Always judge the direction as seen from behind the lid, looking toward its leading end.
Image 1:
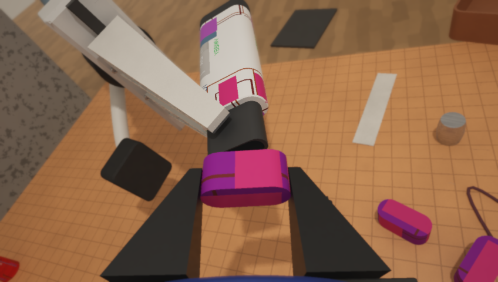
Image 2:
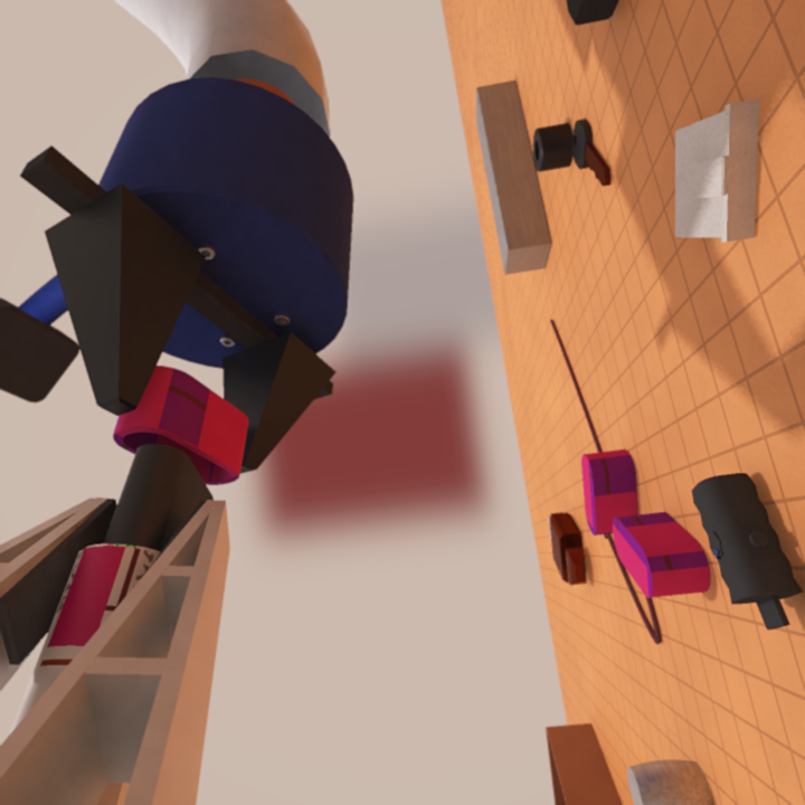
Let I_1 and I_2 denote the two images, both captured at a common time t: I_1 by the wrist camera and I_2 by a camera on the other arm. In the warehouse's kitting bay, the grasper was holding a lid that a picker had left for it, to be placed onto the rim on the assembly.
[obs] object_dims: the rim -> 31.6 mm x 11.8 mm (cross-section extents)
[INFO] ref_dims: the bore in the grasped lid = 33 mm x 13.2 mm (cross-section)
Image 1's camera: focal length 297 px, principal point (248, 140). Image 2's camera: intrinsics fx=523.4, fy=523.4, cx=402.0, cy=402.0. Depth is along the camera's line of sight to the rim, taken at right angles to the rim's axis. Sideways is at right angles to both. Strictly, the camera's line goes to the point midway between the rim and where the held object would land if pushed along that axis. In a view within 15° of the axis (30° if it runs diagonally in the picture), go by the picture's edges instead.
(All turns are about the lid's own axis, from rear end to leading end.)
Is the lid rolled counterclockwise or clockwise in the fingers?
counterclockwise

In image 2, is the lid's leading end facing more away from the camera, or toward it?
toward
